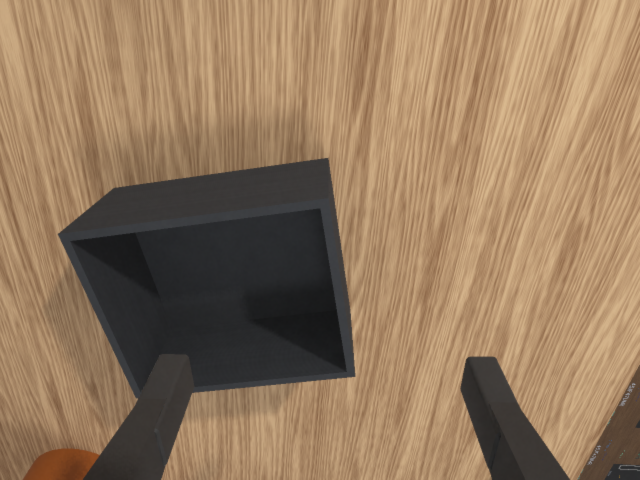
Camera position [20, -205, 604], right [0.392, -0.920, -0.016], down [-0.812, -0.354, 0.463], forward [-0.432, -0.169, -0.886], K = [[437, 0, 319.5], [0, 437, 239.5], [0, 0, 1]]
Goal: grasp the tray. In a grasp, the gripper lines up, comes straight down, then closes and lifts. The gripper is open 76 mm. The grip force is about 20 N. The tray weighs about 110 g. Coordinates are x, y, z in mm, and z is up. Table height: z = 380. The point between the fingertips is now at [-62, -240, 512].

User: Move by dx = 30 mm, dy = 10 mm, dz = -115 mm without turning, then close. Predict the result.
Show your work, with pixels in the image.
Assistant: Open fingertips: [252, 148] and [411, 148]
Their height above the table: 18 mm
Way in: clear.
Between the pads: nothing. They close 5 mm to the side of it.
Answer: The fingers miss it, and close on air.

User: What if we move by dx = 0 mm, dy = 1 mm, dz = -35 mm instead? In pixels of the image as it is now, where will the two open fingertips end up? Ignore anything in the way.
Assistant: [216, 297] and [432, 298]

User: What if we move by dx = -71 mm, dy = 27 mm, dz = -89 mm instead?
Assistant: [152, 324] and [298, 325]

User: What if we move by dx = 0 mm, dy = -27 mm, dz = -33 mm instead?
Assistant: [290, 327] and [503, 329]

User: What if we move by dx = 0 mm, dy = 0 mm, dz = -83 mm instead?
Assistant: [242, 236] and [411, 237]

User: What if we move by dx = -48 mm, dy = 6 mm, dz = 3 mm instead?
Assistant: [130, 472] and [367, 475]
